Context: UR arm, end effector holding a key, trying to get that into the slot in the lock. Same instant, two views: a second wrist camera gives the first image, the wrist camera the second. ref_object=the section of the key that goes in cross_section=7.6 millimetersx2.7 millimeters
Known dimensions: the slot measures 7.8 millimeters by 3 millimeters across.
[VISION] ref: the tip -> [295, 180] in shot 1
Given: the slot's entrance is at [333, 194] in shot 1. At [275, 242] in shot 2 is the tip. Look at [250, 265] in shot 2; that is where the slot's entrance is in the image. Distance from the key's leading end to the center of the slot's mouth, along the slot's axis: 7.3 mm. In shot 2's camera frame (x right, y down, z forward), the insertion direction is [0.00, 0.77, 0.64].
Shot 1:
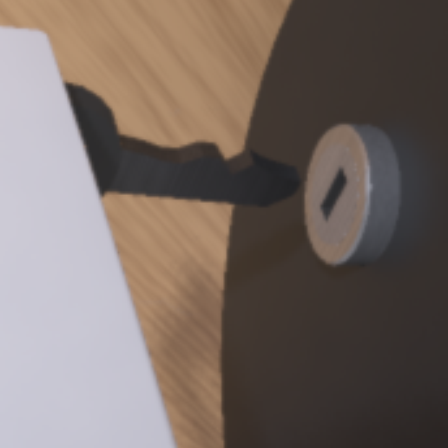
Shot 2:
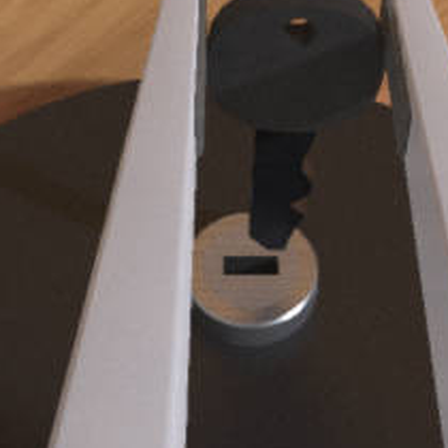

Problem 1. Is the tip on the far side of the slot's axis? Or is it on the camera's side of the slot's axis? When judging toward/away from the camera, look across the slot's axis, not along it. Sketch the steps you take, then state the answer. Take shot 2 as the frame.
Shot 2: tip at [275, 242], slot at [250, 265]
Shot 1: tip at [295, 180], slot at [333, 194]
Let g be the gap along the axis, d the offset away from shot 2's camera, and s the offset to the right in shot 2
s ≈ 3.3 mm
In shot 2 it looks 3.1 mm out along the axis: 0.56 g + 0.83 d - 0.02 s = 3.1
In shot 1 it looks 5.0 mm out along the axis: 0.89 g + 0.31 d - 0.33 s = 5.0
Solving: g = 7.2 mm, d = -1.0 mm
Final answer: camera's side

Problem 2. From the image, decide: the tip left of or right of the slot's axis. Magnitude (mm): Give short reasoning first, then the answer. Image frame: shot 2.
Tip at [275, 242], slot at [250, 265]
Gap along the axis ≈ 7.3 mm
Pushed straight in, it lands at [274, 273]
Its miss has a component of 23.6 px right
Scale that way ≈ 7.22 px/mm
Offset = 23.6 / 7.22 = 3.3 mm
Final answer: right, 3.3 mm

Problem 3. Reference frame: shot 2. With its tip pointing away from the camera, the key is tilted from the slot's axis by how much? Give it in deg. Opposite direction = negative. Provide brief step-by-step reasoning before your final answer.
Tip at [275, 242]
30 mm back along its center line: [291, 85]
If it were straight, that would be at [281, 85]
The difference has a component of 0.0 px away from the camera
At about 6.29 px/mm, that's 0.0 / 6.29 = 0.0 mm
Its back end leans asin(0.0 / 30) = 0° that way
Final answer: 0

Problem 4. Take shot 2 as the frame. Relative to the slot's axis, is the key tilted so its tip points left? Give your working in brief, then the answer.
Tip at [275, 242]
30 mm back along its center line: [291, 85]
If it were straight, that would be at [281, 85]
The difference has a component of 10.5 px right
At about 8.68 px/mm, that's 10.5 / 8.68 = 1.2 mm
Its back end leans asin(1.2 / 30) = 2° that way, so its tip points left
Final answer: yes
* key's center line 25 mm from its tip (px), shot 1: [108, 161]
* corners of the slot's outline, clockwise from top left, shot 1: [341, 164], [347, 181], [326, 222], [320, 206]
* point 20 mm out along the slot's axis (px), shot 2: [251, 172]
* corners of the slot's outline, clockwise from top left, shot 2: [222, 256], [278, 256], [279, 274], [222, 275]
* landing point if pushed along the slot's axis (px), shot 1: [345, 184]
